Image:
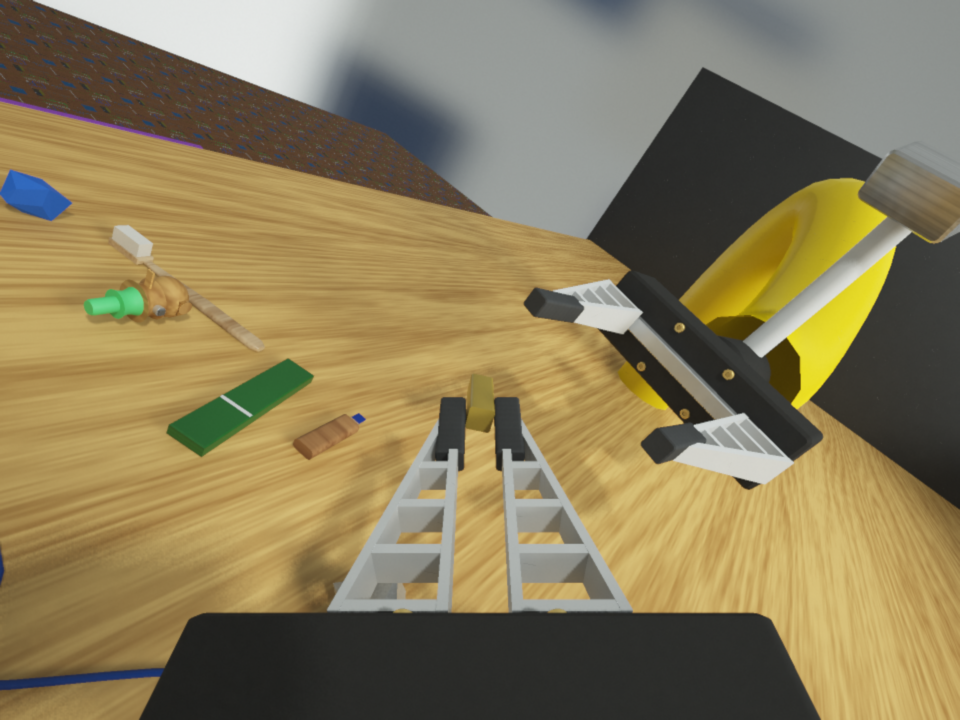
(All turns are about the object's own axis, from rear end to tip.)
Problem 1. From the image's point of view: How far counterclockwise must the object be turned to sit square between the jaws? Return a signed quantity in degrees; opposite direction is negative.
13
